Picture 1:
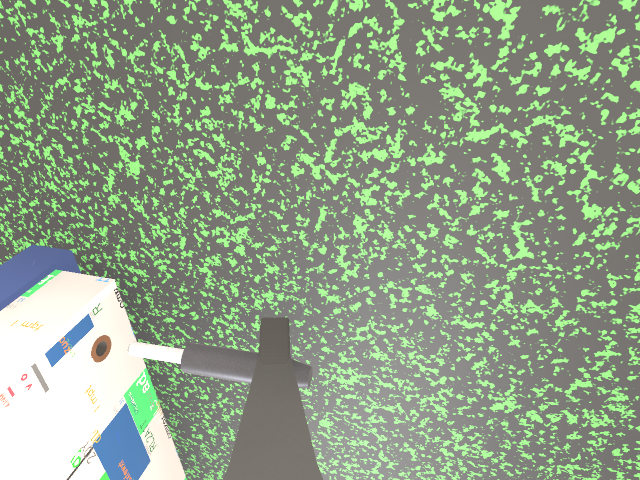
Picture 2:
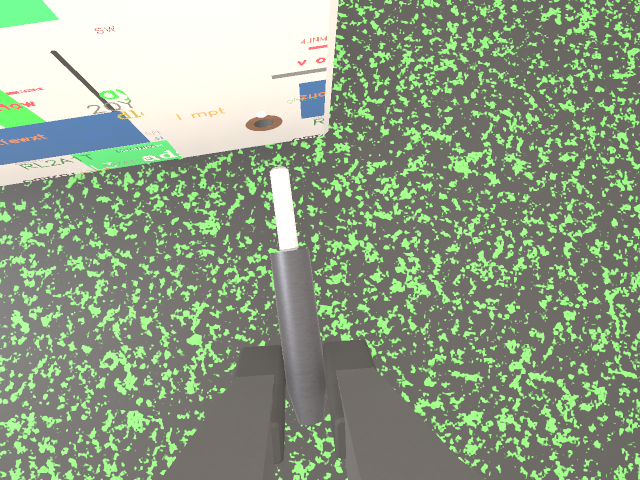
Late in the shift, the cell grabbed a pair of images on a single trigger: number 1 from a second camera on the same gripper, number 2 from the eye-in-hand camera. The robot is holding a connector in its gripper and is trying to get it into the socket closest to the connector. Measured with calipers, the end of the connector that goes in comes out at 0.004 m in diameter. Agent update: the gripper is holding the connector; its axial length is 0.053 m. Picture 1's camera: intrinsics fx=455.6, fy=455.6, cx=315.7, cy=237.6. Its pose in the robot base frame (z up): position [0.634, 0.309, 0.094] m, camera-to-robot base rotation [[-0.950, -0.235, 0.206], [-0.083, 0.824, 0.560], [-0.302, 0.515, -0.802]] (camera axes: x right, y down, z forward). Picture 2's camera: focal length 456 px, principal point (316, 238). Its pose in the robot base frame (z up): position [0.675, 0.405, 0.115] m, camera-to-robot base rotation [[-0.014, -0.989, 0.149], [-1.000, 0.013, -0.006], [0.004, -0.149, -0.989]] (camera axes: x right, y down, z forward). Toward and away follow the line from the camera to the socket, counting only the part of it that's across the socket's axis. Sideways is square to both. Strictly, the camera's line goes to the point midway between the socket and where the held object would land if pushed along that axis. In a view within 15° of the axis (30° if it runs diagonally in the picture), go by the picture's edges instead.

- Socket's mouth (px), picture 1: (101, 348)
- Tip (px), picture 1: (130, 348)
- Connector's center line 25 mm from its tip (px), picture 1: (211, 361)
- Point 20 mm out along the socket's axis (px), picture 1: (159, 361)
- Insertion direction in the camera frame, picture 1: [-0.95, -0.11, 0.29]
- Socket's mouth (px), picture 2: (264, 123)
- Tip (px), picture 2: (278, 168)
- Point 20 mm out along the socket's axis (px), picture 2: (278, 213)
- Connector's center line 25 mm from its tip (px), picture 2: (293, 284)
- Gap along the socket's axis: 9.9 mm
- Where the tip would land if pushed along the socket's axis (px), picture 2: (271, 124)
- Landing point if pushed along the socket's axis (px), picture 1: (102, 342)
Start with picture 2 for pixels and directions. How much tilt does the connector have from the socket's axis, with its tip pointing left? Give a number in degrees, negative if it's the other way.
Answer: -1
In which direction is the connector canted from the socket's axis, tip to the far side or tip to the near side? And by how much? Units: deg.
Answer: Near side, 5 deg
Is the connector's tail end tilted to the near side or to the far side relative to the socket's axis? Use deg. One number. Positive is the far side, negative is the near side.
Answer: 5
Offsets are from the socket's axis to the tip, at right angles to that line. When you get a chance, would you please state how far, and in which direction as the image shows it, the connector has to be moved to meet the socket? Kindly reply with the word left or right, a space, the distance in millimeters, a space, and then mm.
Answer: left 1.6 mm
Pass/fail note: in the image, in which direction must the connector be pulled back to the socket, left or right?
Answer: Left
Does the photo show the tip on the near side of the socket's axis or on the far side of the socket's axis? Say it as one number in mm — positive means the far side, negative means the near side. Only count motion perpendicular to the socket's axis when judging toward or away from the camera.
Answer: 1.1
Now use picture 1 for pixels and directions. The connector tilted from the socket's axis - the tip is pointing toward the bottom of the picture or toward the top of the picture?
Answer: Down
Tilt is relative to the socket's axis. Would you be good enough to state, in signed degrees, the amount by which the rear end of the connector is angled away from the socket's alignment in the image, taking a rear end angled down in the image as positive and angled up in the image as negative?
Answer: -3°
